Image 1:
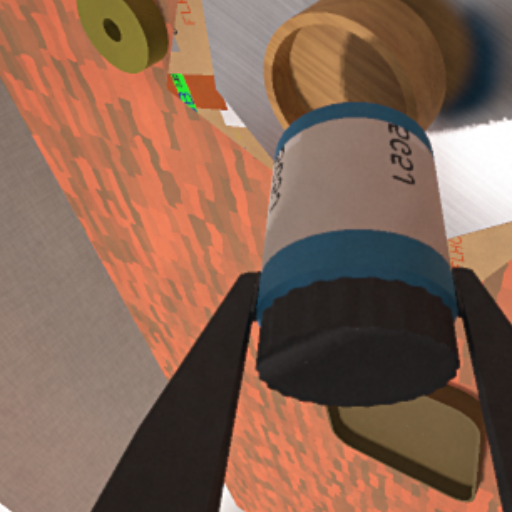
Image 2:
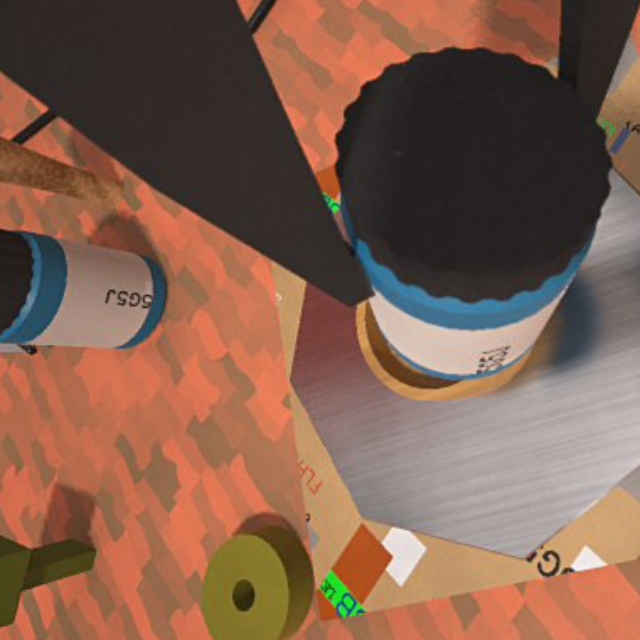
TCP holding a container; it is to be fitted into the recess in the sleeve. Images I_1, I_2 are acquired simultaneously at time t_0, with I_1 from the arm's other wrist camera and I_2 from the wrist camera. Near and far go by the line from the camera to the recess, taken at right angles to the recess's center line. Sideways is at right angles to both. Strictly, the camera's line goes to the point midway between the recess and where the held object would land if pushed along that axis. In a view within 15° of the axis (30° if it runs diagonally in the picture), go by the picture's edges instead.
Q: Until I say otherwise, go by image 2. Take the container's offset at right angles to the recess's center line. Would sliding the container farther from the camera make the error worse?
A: No
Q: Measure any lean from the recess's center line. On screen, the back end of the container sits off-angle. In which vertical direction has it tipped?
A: Up
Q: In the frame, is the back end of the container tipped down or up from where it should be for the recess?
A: up
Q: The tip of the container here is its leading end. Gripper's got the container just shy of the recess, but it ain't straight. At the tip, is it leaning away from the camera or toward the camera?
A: Away
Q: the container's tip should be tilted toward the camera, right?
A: yes
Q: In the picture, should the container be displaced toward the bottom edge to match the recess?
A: Yes
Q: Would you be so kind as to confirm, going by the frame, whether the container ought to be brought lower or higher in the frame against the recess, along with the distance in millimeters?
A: Lower, 6.3 mm
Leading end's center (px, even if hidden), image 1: (354, 160)
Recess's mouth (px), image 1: (336, 101)
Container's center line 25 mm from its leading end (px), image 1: (355, 219)
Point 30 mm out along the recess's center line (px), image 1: (286, 146)
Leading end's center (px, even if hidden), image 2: (462, 296)
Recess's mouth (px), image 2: (431, 308)
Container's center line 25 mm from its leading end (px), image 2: (466, 261)
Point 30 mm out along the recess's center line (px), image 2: (378, 296)
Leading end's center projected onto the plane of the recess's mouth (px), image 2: (480, 301)
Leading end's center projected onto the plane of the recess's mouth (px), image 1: (372, 139)
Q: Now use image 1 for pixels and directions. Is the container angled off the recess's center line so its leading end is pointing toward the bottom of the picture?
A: No
